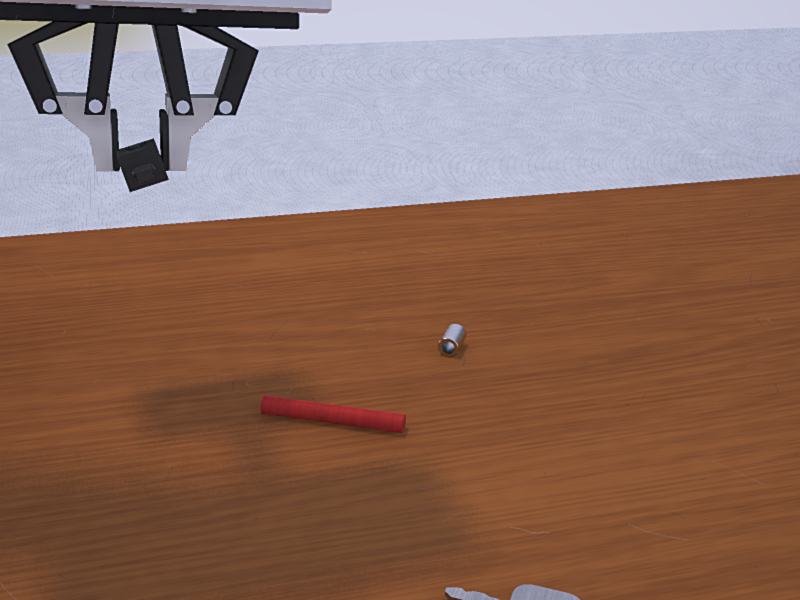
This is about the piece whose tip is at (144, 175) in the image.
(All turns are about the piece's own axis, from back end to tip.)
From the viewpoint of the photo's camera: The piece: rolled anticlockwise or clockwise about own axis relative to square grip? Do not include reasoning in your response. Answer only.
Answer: Anticlockwise

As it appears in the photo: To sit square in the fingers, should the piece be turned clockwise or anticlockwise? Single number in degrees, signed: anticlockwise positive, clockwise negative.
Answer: -17.6
